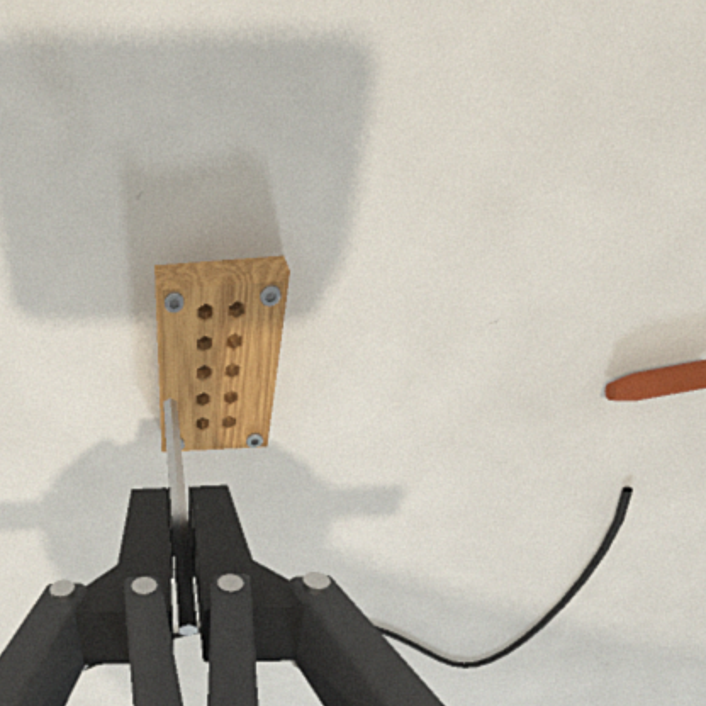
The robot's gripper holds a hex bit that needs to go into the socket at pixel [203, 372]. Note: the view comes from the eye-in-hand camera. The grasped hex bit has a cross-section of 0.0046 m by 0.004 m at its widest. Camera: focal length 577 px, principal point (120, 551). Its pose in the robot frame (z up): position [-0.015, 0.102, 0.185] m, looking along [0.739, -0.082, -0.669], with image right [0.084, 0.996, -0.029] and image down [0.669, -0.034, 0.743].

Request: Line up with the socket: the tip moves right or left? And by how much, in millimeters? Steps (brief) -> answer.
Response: Tip at (170, 404), socket at (203, 372)
Gap along the axis ≈ 19.4 mm
Pushed straight in, it lands at (168, 370)
Its miss has a component of 35.0 px left
Scale that way ≈ 3.08 px/mm
Offset = 35.0 / 3.08 = 11.4 mm
Final answer: Right, 11.4 mm
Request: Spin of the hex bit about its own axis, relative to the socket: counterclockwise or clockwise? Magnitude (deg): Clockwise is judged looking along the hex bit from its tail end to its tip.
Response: Can't tell exactly from this view: somewhere between 28° clockwise and 4° counterclockwise. I'd look again from closer, or from another side.
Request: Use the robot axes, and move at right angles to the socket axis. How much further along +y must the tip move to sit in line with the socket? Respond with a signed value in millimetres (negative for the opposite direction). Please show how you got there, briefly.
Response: Move right ≈ 11.4 mm, along [-0.08, 1.00, 0.00]
Move farther from the camera ≈ 2.6 mm, along [1.00, 0.08, 0.00]
y: 11.4 × 1.0 + 2.6 × 0.08 = 11.6 mm
Final answer: 11.6
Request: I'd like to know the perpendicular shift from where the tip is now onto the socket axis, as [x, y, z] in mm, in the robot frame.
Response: [1.7, 11.5, 0.0]
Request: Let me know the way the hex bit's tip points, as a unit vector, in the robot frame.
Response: [0.02, -0.02, -1.00]
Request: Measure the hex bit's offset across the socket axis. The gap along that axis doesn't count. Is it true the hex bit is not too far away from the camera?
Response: Yes
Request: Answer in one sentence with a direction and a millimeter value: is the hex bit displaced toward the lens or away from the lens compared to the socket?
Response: It is displaced 2.6 mm toward the lens.
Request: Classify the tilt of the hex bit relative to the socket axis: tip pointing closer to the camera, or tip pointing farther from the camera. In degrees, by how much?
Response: Farther, 1°
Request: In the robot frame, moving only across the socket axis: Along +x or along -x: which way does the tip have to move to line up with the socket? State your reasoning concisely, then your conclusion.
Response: Move right ≈ 11.4 mm, along [-0.08, 1.00, 0.00]
Move farther from the camera ≈ 2.6 mm, along [1.00, 0.08, 0.00]
x: 11.4 × -0.08 + 2.6 × 1.0 = 1.7 mm
Final answer: +x
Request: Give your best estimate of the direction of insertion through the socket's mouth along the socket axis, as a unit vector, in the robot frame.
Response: [0.00, 0.00, -1.00]
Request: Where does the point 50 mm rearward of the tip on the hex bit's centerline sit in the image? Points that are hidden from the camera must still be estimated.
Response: (179, 516)
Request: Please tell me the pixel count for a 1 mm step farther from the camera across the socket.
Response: 2.7
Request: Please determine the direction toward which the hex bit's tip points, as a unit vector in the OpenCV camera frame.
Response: [0.02, -0.73, 0.68]
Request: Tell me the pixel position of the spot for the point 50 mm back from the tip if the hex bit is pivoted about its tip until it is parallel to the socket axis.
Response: (176, 519)
